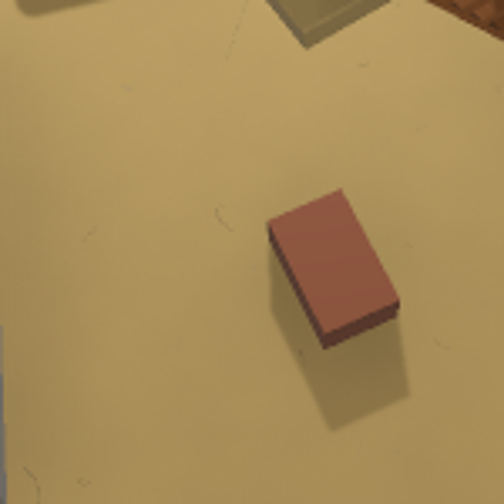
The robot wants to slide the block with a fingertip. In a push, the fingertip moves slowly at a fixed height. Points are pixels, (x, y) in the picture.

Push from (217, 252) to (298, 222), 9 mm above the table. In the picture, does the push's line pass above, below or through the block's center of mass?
Above it

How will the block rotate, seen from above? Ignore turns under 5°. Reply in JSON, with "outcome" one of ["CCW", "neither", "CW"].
{"outcome": "CW"}
